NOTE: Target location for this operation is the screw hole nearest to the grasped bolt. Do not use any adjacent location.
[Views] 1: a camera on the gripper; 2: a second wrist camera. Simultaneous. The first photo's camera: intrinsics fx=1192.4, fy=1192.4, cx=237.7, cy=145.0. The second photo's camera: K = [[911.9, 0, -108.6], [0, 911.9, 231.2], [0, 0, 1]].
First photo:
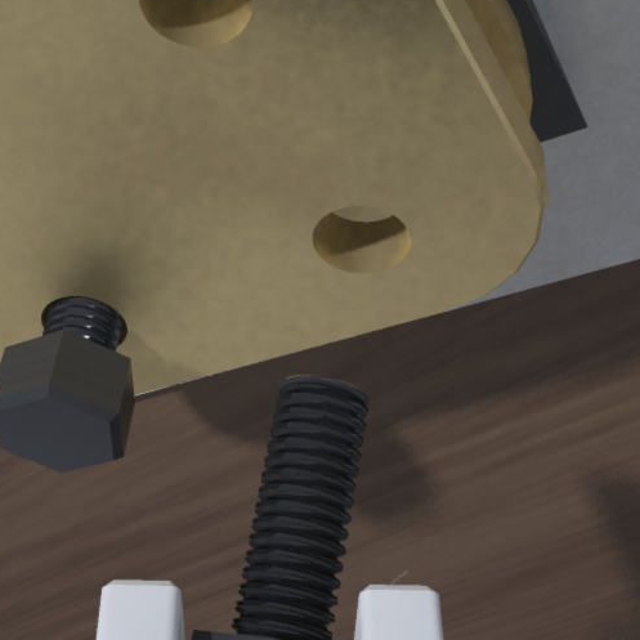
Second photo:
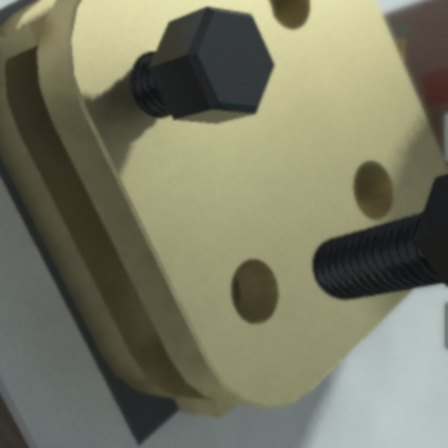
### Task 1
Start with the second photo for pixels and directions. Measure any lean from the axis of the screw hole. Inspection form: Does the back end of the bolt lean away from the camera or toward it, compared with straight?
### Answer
The back end leans 16° toward the camera.
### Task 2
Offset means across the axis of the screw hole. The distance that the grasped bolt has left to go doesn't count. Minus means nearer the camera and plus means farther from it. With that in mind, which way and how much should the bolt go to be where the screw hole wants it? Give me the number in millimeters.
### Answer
+3 mm
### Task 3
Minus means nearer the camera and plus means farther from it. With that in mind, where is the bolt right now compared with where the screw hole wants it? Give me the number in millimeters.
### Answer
-3 mm
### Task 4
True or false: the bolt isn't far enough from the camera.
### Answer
True
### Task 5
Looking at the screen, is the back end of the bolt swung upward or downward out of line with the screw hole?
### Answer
upward
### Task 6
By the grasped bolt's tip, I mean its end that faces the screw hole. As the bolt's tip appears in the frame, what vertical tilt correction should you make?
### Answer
Tip tilted up
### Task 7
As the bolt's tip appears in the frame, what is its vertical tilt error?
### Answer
Tip tilted down
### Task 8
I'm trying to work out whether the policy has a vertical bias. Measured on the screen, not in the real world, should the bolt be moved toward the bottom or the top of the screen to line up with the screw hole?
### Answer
Bottom
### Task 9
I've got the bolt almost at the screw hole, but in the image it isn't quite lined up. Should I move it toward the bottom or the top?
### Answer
bottom
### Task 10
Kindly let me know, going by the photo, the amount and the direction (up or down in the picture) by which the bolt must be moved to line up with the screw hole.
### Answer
Down, 2 mm
